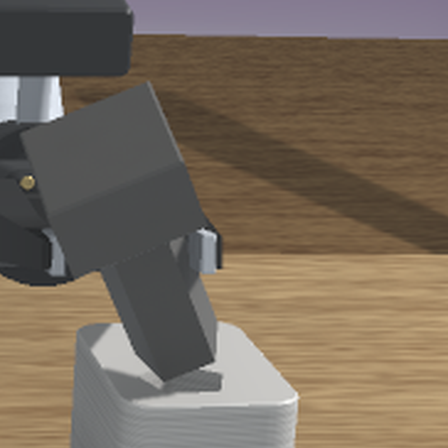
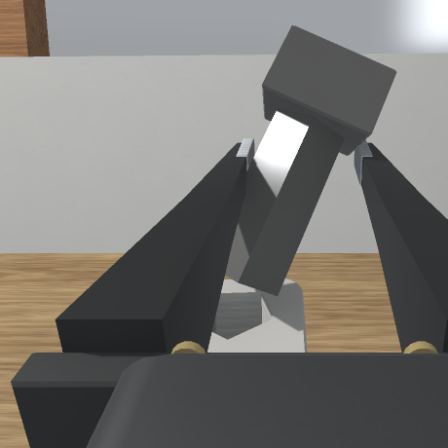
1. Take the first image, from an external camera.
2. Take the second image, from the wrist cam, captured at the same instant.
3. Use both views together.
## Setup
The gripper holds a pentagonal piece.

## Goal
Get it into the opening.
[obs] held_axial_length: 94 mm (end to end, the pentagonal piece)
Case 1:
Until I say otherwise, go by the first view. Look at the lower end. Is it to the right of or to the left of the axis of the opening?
Left

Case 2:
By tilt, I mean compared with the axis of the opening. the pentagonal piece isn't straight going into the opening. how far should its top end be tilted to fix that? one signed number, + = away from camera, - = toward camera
+28.8°

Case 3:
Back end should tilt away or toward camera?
away

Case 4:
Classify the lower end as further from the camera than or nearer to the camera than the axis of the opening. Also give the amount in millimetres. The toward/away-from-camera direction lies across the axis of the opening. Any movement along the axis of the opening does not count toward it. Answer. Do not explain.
Nearer, 2.7 mm

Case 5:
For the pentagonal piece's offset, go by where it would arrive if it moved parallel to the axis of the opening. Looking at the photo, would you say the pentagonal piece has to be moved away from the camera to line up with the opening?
Yes
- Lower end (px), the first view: (179, 347)
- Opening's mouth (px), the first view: (183, 379)
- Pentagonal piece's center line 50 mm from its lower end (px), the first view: (138, 244)
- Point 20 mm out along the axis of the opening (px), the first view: (187, 324)
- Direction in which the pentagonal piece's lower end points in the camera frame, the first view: [0.33, 0.65, 0.69]
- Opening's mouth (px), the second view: (234, 311)
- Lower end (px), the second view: (241, 277)
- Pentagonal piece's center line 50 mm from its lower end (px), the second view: (295, 158)
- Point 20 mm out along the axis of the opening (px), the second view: (232, 260)
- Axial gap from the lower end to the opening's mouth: 12.4 mm
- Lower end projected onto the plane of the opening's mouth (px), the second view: (242, 308)
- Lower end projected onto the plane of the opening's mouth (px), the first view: (177, 381)

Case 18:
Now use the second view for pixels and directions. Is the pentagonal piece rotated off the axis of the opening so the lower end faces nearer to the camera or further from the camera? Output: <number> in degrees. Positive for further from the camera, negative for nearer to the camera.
-19.3

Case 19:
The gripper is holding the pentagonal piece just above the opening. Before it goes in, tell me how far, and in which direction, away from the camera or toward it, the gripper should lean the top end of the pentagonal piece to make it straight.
19.3 degrees, toward the camera
